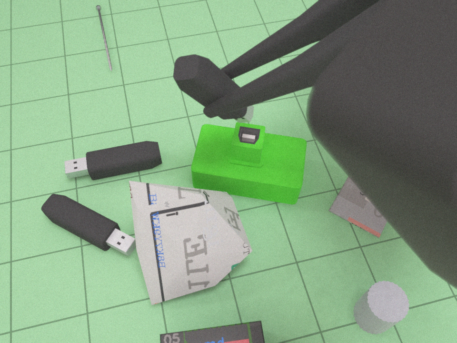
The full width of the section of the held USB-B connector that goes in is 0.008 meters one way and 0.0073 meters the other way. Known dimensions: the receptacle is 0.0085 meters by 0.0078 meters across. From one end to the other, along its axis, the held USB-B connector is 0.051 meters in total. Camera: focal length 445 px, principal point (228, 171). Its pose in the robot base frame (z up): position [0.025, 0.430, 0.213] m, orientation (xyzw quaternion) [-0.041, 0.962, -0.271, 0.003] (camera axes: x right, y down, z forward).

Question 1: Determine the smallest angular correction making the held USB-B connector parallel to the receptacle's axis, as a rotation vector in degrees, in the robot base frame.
[17, -27, 0]
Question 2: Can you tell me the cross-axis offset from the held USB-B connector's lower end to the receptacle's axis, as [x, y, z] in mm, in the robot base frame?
[-2.3, -2.4, 0.0]
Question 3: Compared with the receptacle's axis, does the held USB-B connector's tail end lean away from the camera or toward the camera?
toward
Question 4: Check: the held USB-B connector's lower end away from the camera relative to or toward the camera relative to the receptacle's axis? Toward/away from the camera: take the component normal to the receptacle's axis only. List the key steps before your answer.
Tip at (245, 115), receptacle at (248, 135)
Gap along the axis ≈ 18.7 mm
Pushed straight in, it lands at (243, 138)
Its miss has a component of 3.9 px toward the camera
Scale that way ≈ 1.63 px/mm
Offset = 3.9 / 1.63 = 2.4 mm
So: toward
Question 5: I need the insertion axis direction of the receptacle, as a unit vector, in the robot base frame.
[0.00, 0.00, -1.00]
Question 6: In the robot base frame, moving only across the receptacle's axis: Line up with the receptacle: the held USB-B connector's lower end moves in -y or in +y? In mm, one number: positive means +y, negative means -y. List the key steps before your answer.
Move right ≈ 2.3 mm, along [-1.00, 0.01, 0.00]
Move away from the camera ≈ 2.4 mm, along [-0.01, -1.00, 0.00]
y: 2.3 × 0.01 + 2.4 × -1.0 = -2.4 mm
So: -2.4
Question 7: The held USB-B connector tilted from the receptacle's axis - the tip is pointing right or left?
right
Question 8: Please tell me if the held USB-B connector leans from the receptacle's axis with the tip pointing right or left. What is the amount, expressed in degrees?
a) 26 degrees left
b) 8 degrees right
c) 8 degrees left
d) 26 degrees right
d
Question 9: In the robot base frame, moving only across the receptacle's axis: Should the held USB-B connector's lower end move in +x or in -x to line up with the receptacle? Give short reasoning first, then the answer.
Move right ≈ 2.3 mm, along [-1.00, 0.01, 0.00]
Move away from the camera ≈ 2.4 mm, along [-0.01, -1.00, 0.00]
x: 2.3 × -1.0 + 2.4 × -0.01 = -2.3 mm
So: -x
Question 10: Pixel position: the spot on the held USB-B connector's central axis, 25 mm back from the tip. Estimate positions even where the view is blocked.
(219, 94)
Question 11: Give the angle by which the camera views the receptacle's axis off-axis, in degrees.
36
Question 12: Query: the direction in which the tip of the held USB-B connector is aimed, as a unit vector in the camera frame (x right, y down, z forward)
[0.46, 0.23, 0.86]
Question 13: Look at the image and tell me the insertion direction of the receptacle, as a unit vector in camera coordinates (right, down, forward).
[-0.02, 0.52, 0.85]
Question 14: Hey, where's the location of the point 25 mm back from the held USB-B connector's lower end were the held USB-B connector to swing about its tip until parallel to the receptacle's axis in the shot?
(248, 77)
